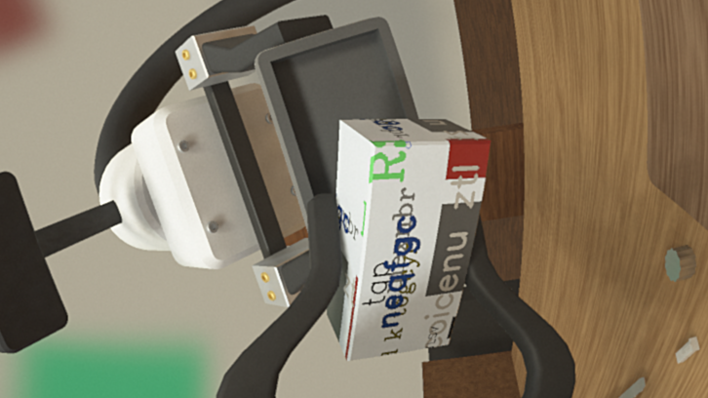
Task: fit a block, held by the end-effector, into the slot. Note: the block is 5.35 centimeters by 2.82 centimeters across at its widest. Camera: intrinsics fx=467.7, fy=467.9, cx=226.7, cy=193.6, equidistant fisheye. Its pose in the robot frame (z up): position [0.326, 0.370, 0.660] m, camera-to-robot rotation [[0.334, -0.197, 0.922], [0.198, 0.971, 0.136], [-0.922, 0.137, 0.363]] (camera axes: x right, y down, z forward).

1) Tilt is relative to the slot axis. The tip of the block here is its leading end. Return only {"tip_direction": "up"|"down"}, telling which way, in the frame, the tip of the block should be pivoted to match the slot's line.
{"tip_direction": "down"}
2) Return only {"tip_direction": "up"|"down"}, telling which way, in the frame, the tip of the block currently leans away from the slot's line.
{"tip_direction": "up"}
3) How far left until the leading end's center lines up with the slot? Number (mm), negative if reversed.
7.0
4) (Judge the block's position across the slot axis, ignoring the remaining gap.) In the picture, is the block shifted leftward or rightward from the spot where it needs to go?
It's shifted rightward.
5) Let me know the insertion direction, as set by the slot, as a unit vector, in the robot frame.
[0.98, 0.00, 0.21]
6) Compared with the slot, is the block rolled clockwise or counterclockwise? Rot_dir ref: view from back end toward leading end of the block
clockwise
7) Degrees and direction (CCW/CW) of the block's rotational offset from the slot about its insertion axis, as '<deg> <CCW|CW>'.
17.3 CW
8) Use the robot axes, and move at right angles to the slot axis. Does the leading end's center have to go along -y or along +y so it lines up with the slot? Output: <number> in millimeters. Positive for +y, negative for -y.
-20.0
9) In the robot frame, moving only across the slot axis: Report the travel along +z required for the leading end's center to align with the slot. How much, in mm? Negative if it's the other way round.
3.0
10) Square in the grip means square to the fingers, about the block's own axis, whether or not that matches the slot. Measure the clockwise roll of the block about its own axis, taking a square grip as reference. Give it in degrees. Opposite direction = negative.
1.0
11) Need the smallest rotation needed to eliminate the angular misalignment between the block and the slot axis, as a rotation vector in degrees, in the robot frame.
[-3, 10, 14]
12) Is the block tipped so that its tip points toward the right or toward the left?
Its tip points toward the left.
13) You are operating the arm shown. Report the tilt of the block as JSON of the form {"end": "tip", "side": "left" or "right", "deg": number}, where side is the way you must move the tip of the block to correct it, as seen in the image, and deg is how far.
{"end": "tip", "side": "right", "deg": 12.2}
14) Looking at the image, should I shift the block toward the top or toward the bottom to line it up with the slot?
Shift it toward the top of the image.
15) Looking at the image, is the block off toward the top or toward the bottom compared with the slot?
It's off toward the bottom of the image.
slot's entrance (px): (357,144)
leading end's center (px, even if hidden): (385,221)
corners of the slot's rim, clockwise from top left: (270,61), (378,28), (434,224), (331,257)
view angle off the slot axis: 8.6°
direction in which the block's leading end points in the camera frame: [-0.08, -0.36, 0.93]
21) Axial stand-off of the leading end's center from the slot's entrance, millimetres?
Can't tell exactly when looking along the axis: roughly 0 to 13 mm. A look from the side would help.
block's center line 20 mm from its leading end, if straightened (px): (402,241)
